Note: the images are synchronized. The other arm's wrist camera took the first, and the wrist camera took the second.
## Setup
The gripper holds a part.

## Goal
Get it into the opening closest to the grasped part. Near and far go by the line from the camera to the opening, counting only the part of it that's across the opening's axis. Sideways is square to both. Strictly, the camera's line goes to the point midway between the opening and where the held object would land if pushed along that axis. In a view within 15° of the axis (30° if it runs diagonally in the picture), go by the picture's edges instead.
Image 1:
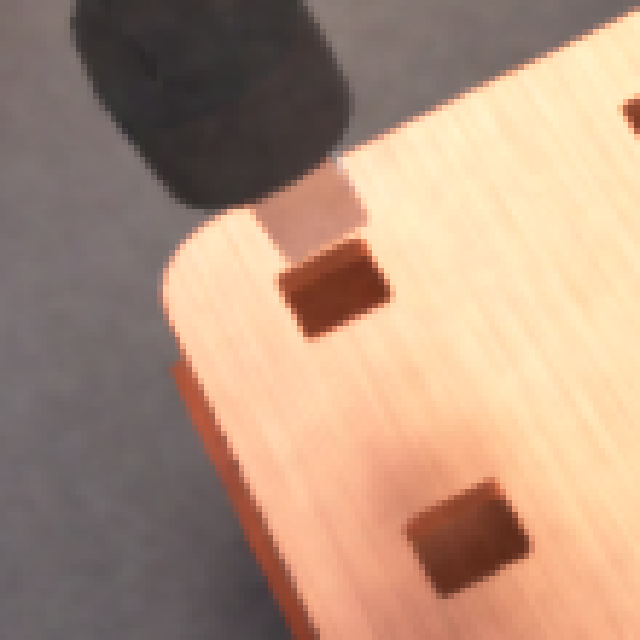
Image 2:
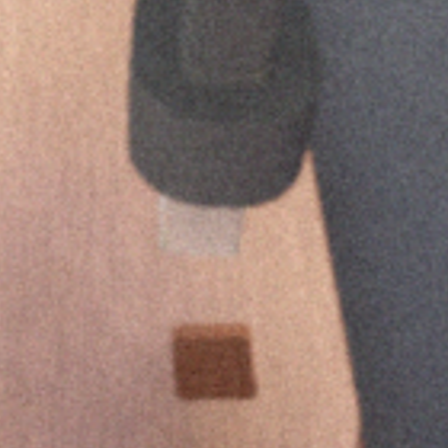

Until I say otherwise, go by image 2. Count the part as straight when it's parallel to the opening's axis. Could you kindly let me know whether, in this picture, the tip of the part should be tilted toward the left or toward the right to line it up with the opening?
The tip should be tilted toward the right.

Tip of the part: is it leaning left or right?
Left.

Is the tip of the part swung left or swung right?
It's swung left.

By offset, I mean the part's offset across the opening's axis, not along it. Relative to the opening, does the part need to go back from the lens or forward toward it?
Forward toward the lens, 6.0 mm.

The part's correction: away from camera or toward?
Toward the camera.

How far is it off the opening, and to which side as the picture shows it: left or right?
1.6 mm to the left

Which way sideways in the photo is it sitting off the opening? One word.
left

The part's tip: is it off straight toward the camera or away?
Toward, by 3°.

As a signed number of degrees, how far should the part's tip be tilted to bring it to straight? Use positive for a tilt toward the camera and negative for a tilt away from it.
-3°

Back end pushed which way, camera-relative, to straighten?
Toward the camera.
